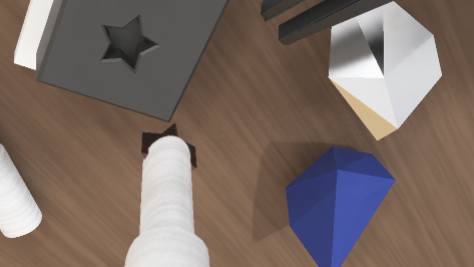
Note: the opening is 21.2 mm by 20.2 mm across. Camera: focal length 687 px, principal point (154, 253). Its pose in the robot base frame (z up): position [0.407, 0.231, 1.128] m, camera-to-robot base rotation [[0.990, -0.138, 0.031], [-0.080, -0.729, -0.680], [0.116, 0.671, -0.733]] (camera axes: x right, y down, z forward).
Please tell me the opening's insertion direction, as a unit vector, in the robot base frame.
[0.00, 0.00, -1.00]
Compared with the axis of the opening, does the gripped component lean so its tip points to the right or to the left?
Right
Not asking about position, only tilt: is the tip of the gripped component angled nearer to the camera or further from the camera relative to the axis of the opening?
Further
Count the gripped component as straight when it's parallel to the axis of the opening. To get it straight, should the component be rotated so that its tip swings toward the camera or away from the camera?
Toward the camera
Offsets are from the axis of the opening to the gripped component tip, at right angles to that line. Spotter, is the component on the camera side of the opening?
No
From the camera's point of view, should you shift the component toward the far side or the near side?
The near side
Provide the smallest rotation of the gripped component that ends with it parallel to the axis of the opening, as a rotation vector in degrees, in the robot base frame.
[3, 7, 0]
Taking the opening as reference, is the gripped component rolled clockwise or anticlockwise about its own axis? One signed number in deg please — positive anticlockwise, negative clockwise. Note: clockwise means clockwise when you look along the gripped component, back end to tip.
6.0
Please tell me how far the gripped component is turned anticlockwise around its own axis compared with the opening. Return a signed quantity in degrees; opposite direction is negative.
6.0
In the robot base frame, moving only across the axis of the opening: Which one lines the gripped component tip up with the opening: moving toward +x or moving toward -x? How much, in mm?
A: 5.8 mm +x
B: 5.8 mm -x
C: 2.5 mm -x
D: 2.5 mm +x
B
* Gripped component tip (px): (166, 146)
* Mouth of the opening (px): (127, 44)
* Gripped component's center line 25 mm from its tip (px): (166, 193)
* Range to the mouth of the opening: 27.2 cm
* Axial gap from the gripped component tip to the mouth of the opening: 68.8 mm
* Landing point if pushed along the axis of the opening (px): (142, 45)
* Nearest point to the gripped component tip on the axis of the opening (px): (147, 146)
